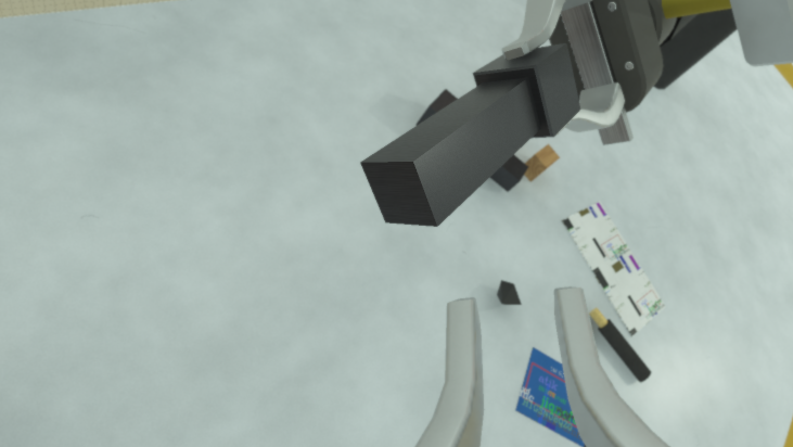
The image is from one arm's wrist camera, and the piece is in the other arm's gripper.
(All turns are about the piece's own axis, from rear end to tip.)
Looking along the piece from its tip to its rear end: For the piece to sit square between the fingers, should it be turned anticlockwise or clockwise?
anticlockwise
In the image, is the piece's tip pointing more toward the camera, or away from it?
toward
